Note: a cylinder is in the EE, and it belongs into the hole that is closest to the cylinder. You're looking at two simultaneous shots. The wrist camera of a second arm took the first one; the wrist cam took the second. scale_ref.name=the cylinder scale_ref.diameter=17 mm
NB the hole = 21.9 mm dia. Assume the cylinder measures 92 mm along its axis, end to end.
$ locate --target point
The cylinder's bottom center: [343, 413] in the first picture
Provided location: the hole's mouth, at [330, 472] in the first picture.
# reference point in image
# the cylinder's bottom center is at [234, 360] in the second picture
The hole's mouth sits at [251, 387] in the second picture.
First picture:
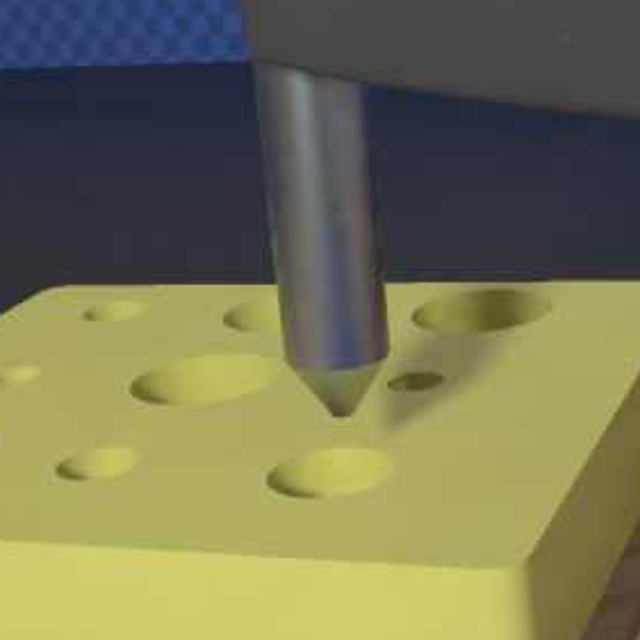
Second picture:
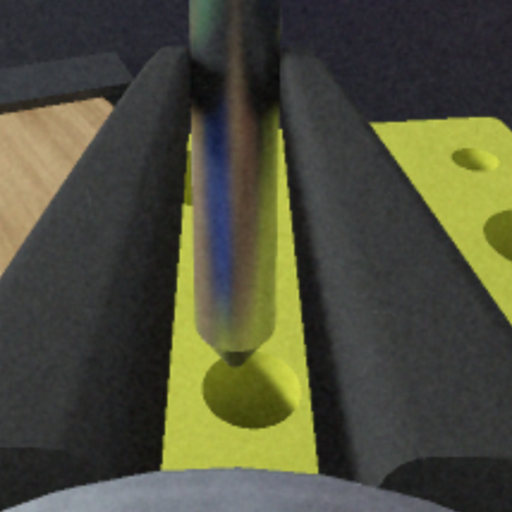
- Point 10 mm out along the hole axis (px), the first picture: [323, 416]
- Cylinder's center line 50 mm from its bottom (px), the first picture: [313, 103]
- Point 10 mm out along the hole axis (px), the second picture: [250, 349]
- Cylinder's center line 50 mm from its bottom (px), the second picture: [234, 149]
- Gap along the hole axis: 12 mm
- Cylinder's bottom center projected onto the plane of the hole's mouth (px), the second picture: [235, 408]
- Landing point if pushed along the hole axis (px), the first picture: [351, 483]

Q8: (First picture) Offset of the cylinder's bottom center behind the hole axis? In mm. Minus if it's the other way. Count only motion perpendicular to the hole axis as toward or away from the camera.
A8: -6

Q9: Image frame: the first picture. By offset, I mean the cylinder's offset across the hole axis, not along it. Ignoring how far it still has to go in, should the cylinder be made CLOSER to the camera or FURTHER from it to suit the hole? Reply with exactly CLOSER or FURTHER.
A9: FURTHER

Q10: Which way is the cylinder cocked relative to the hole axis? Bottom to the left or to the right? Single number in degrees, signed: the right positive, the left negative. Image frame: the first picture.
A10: -1

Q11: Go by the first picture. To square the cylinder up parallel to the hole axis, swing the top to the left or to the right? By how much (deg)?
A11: Left, 1°
